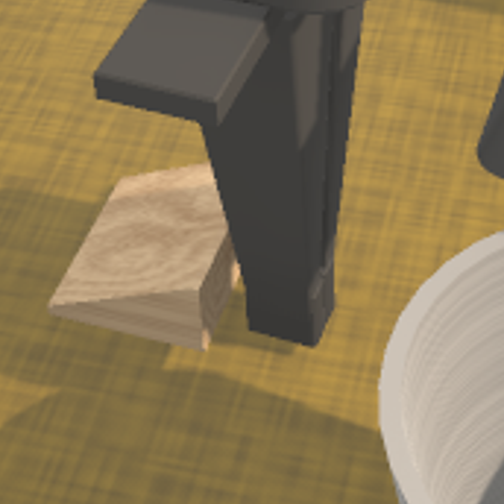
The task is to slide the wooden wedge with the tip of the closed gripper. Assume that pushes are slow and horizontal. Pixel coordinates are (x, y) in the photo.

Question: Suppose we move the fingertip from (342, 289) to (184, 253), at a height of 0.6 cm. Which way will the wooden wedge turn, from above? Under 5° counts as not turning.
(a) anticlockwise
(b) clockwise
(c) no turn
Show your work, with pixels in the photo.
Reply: In the photo, it goes mostly left.
The center of mass is at (177, 247). Projected to the push's height, it's at (178, 252).
The push's line passes through the center of mass.
Pushing left, through the center of mass, slides it with almost no turn.
Answer: c
